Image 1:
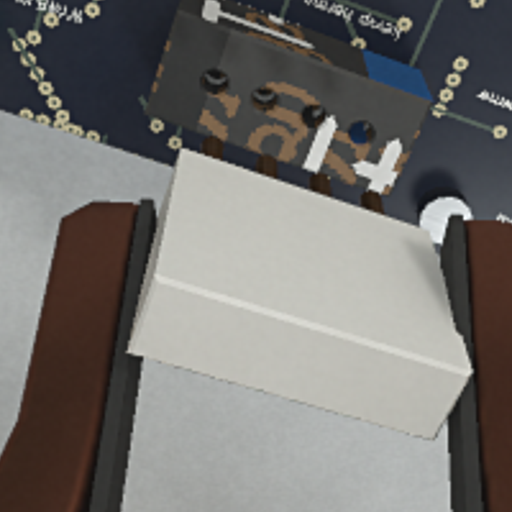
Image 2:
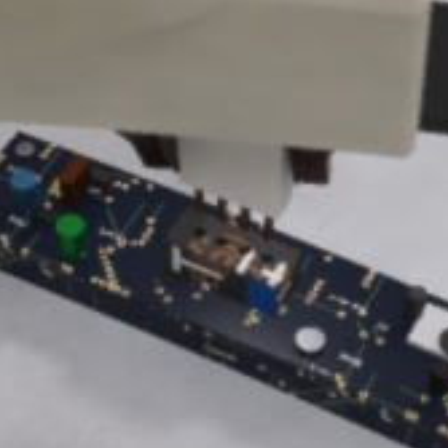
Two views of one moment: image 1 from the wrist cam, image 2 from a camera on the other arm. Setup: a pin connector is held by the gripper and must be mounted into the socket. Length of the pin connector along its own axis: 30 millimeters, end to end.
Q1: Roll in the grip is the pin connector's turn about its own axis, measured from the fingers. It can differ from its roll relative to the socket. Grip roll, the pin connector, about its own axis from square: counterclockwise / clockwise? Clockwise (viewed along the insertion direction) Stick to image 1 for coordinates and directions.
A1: Clockwise

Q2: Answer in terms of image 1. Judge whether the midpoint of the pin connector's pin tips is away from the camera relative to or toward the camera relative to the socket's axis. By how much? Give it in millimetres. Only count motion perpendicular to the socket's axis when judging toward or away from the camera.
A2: Away, 2.5 mm

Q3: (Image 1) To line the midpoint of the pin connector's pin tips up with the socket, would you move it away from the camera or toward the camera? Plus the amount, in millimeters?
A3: Toward, 2.5 mm

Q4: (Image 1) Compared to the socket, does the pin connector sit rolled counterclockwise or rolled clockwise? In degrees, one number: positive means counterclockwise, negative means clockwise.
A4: 0.0

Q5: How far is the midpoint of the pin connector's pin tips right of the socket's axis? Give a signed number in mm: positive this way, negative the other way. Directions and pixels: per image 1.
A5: 0.1

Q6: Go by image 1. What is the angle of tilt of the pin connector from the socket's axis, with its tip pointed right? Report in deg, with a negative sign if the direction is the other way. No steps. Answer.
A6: -0.1

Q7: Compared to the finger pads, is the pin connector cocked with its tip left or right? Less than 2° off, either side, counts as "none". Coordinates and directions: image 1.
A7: Left
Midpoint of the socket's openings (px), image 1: [288, 109]
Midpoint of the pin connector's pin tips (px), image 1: [292, 173]
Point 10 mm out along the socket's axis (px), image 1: [290, 147]
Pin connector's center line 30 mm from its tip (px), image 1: [301, 362]
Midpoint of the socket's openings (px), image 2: [232, 245]
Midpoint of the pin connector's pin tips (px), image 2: [233, 223]
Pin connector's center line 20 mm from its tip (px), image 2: [235, 154]
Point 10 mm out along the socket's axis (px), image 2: [233, 213]
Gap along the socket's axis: 10.0 mm
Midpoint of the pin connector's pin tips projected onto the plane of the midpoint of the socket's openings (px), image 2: [232, 254]
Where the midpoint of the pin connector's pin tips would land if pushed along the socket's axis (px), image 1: [291, 133]
